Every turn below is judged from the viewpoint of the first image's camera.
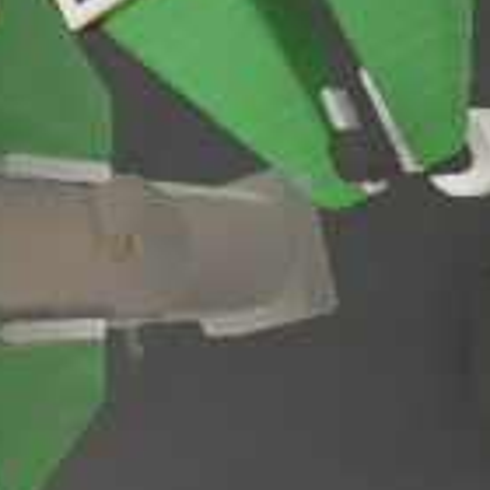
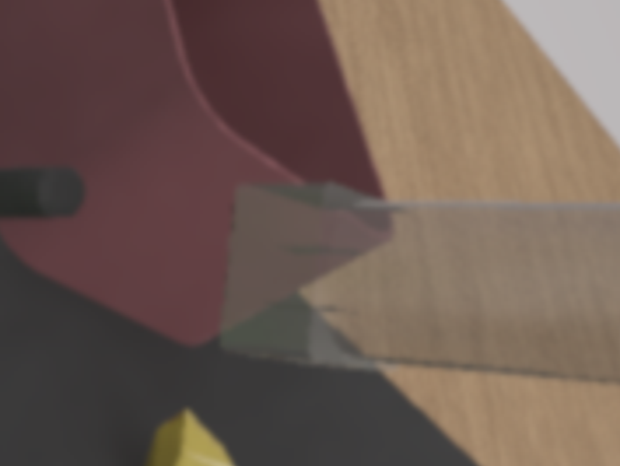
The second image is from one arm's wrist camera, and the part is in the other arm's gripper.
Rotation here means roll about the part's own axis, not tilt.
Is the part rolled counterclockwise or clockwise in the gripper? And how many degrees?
16 degrees counterclockwise
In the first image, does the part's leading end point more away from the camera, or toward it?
Away
